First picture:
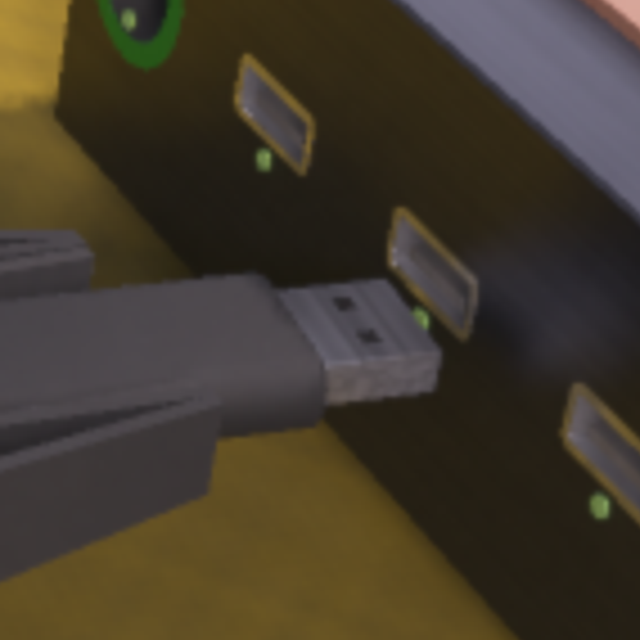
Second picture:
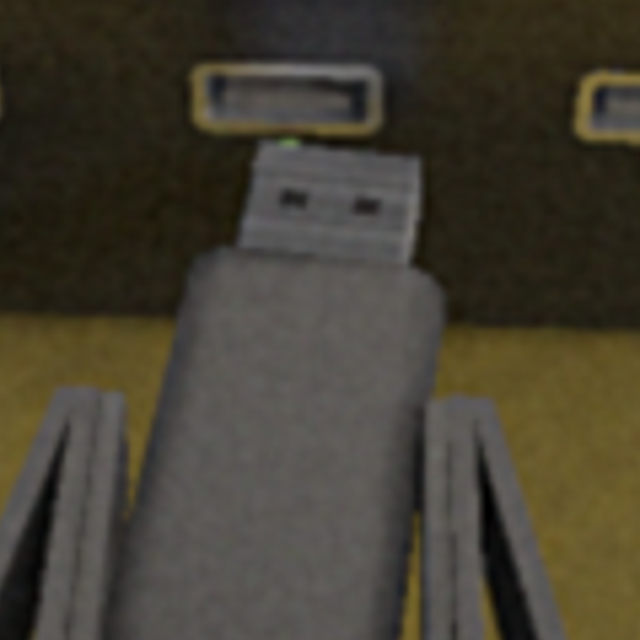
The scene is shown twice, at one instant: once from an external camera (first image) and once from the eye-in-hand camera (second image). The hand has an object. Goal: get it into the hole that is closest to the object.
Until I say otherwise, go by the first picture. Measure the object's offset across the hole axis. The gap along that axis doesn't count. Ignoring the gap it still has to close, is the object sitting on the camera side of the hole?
Yes

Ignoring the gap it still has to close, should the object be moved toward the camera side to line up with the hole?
No

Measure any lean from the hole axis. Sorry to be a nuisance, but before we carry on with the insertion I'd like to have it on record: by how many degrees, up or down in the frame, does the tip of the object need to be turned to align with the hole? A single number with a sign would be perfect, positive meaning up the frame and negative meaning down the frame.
+4°

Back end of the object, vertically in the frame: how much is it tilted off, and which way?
4°, up

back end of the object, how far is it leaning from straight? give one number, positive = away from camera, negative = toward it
+6°

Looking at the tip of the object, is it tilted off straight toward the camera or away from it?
Toward

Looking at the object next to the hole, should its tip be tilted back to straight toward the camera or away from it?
Its tip should be tilted back away from the camera.

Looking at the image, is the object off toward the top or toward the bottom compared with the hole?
It's off toward the bottom of the image.
